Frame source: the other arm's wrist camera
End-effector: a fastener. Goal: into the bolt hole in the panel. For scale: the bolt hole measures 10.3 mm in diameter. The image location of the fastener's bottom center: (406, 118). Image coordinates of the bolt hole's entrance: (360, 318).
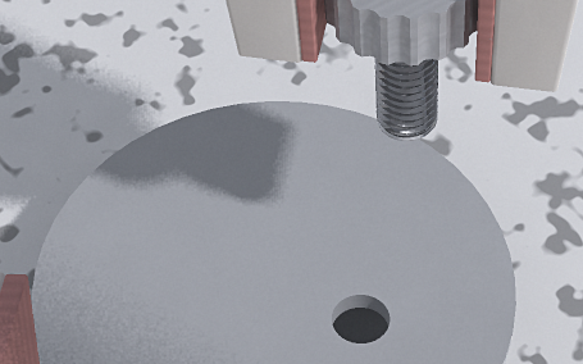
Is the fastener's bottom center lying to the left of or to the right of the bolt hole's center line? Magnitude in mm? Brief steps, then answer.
Bottom at (406, 118), bolt hole at (360, 318)
Gap along the axis ≈ 36.7 mm
Pushed straight in, it lands at (398, 252)
Its miss has a component of 34.4 px to the right
Scale that way ≈ 5.6 px/mm
Offset = 34.4 / 5.6 = 6.1 mm
Answer: 6.1 mm right
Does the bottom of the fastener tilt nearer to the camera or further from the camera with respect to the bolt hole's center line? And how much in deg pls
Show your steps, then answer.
If it were straight, the fastener would be seen about 41° from end-on
It's seen about 39° from end-on
Its top leans 41 - 39 = 2° nearer to the camera, so its bottom points further from the camera
Answer: 2 degrees further
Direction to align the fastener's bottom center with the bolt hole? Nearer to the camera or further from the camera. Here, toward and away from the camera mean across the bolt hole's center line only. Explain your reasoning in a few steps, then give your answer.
Bottom at (406, 118), bolt hole at (360, 318)
Gap along the axis ≈ 36.7 mm
Pushed straight in, it lands at (398, 252)
Its miss has a component of 68.1 px further from the camera
Scale that way ≈ 4.63 px/mm
Offset = 68.1 / 4.63 = 14.7 mm
Answer: nearer
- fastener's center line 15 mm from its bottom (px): (406, 54)
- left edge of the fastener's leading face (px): (377, 118)
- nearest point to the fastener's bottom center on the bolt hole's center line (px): (364, 189)
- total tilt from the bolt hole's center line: 3 degrees
